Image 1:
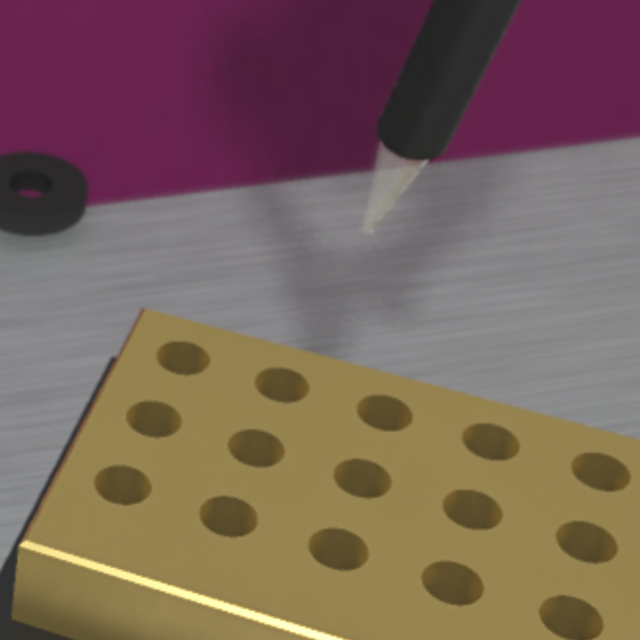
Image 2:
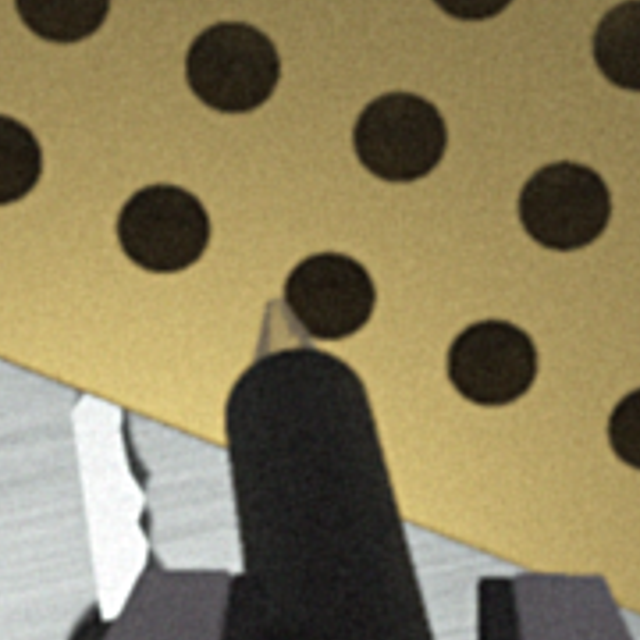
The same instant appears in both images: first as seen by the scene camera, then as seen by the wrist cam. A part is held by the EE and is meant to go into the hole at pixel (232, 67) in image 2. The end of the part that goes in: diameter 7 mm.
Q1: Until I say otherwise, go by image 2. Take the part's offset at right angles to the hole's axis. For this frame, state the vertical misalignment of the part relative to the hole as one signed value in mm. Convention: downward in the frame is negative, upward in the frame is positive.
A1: -6.7 mm
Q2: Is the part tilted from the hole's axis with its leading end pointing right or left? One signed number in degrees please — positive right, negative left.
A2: -8
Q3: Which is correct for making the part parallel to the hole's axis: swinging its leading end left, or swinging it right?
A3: Right
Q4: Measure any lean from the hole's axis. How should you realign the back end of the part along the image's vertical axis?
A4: Tilt it up
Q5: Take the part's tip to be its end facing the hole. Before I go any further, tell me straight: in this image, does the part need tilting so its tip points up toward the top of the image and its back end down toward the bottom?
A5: No
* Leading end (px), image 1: (365, 230)
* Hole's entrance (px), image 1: (256, 448)
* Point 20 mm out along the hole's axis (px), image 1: (278, 350)
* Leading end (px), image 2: (275, 306)
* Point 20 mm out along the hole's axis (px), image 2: (215, 122)
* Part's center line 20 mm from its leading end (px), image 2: (302, 440)
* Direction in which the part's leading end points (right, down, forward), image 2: [-0.15, -0.29, 0.95]
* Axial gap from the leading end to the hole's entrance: 47.0 mm
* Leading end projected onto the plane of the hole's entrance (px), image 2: (301, 137)
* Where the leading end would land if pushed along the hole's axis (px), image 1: (303, 477)
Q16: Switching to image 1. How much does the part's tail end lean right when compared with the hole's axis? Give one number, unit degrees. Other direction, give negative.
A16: 9
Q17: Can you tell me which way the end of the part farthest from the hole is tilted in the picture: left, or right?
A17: Right
